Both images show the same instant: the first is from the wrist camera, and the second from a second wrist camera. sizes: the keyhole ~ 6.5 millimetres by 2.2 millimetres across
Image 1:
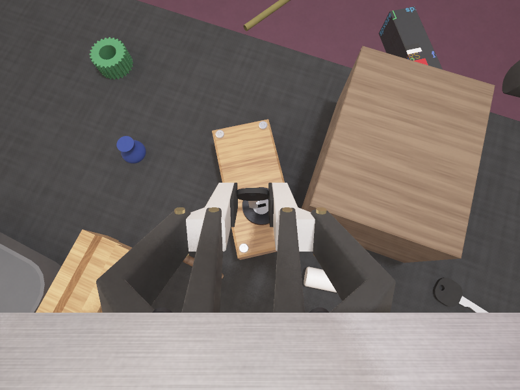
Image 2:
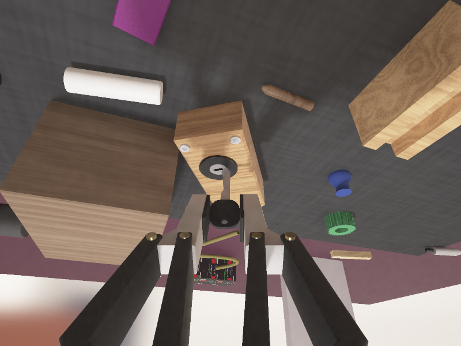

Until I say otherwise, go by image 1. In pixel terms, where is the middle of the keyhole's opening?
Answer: (261, 205)
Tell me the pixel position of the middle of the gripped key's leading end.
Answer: (253, 207)
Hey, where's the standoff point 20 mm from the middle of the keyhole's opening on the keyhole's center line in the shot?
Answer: (261, 198)
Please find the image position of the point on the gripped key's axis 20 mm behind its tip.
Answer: (253, 200)
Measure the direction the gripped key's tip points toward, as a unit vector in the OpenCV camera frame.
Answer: [0.00, 0.25, 0.97]
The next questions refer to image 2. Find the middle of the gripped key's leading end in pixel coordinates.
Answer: (225, 168)
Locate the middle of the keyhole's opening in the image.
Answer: (218, 169)
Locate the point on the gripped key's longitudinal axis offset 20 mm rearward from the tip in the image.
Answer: (225, 193)
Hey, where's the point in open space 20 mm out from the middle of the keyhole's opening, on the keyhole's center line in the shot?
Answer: (217, 194)
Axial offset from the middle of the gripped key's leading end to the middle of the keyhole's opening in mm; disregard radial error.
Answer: 0.1 mm
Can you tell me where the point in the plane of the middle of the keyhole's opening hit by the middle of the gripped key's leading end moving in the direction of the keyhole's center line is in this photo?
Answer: (225, 168)
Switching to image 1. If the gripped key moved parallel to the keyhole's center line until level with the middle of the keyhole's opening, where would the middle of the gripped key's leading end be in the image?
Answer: (253, 207)
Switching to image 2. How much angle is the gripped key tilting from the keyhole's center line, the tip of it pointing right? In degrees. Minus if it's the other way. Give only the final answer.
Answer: 0
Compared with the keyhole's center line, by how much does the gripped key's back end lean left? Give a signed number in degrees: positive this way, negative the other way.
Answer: 0
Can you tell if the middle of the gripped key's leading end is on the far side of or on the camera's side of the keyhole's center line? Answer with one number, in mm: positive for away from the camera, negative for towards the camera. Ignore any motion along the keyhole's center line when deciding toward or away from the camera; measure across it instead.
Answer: -1.4
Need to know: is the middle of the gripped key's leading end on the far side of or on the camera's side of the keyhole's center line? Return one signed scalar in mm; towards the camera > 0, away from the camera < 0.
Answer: 1.4
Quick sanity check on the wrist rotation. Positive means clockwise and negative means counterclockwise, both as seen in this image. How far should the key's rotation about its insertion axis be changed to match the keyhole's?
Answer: -13°
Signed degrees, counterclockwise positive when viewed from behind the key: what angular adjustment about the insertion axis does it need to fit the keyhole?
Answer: +13
